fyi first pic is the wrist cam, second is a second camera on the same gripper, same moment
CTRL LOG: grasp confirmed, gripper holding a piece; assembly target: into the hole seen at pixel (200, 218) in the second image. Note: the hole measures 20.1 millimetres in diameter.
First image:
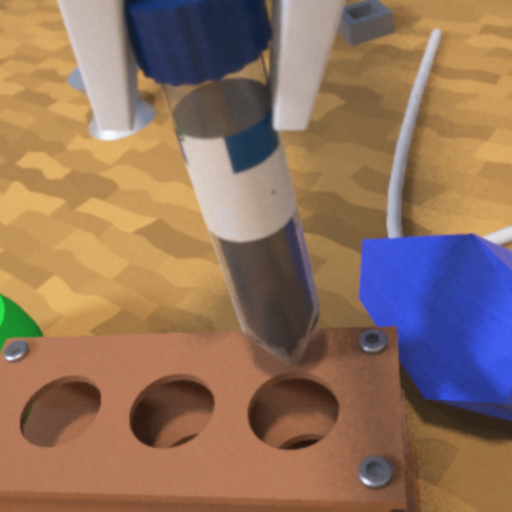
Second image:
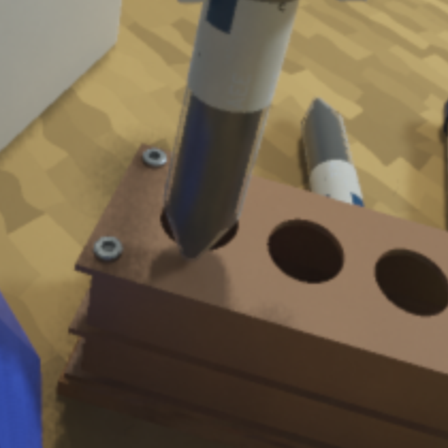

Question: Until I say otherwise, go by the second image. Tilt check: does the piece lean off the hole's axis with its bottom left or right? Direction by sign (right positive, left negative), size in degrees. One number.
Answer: 0

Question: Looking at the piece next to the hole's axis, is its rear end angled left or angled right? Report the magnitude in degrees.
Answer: 0 deg
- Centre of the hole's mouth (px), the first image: [292, 408]
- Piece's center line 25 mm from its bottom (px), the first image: [271, 285]
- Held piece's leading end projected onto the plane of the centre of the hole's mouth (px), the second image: [189, 259]

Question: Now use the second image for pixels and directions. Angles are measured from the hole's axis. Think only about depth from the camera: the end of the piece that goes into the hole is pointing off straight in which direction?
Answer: Toward the camera

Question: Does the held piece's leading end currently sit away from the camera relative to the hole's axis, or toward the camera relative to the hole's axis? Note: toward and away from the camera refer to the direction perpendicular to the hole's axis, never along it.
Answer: Toward
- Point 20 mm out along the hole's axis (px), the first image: [276, 347]
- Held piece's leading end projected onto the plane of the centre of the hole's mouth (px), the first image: [292, 361]
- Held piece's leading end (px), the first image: [291, 356]
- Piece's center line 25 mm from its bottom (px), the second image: [210, 172]
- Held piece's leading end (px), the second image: [190, 254]
